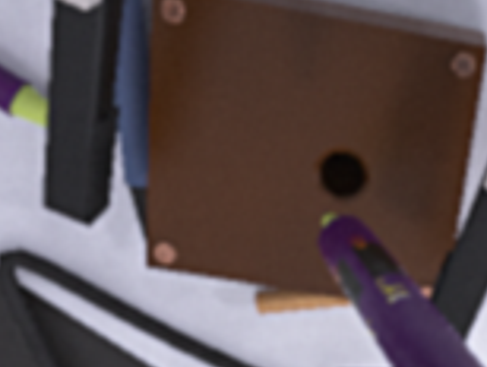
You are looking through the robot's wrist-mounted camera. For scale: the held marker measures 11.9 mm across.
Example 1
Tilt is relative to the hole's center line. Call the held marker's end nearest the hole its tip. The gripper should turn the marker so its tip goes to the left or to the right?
So the tip goes to the right.
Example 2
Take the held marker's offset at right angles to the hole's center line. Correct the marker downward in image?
No
